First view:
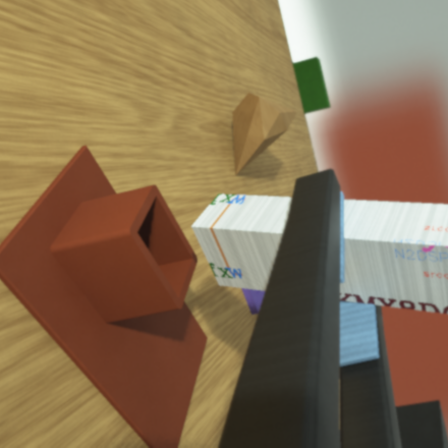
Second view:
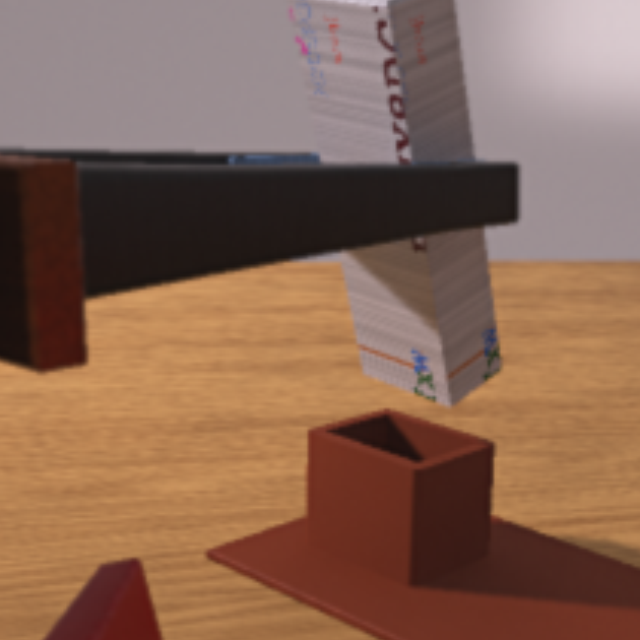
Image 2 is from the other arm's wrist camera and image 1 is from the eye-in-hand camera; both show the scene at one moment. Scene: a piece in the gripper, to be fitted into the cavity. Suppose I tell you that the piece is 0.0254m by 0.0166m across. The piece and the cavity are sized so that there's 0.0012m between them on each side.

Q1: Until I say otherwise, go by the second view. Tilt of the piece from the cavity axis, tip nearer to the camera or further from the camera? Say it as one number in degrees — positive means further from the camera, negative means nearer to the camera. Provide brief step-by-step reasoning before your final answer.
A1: If it were straight, the piece would be seen about 74° from end-on
It's seen about 58° from end-on
Its rear end leans 74 - 58 = 16° nearer to the camera, so its tip points further from the camera
So: 16
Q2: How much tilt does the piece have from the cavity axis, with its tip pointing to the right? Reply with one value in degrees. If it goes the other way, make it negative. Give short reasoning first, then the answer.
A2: Tip at (433, 375)
50 mm back along its center line: (397, 159)
If it were straight, that would be at (442, 141)
The difference has a component of 44.1 px to the left
At about 5.04 px/mm, that's 44.1 / 5.04 = 8.8 mm
Its rear end leans asin(8.8 / 50) = 10° that way, so its tip points to the right
So: 10
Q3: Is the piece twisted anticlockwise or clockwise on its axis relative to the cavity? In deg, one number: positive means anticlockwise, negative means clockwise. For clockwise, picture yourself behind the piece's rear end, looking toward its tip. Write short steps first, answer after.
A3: Across its tip, its midline runs from (409, 391) to (455, 359)
Matched to the cavity, that would run from (409, 391) to (455, 359)
So it's rolled about 0°
So: 0
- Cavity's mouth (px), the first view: (167, 246)
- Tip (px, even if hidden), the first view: (216, 239)
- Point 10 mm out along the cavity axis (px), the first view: (196, 240)
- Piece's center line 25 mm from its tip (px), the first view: (283, 245)
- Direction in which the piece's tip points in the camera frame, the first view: [-0.92, -0.05, 0.38]
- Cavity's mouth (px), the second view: (401, 436)
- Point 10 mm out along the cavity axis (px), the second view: (402, 392)
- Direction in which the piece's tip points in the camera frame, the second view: [0.08, 0.85, 0.53]
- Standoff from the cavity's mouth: 14.1 mm
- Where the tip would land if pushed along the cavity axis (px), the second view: (430, 437)
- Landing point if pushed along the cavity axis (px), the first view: (177, 248)
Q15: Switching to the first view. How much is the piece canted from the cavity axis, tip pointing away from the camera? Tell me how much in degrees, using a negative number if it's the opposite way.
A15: 14
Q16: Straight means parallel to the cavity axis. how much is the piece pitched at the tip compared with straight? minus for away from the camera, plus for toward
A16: -14°
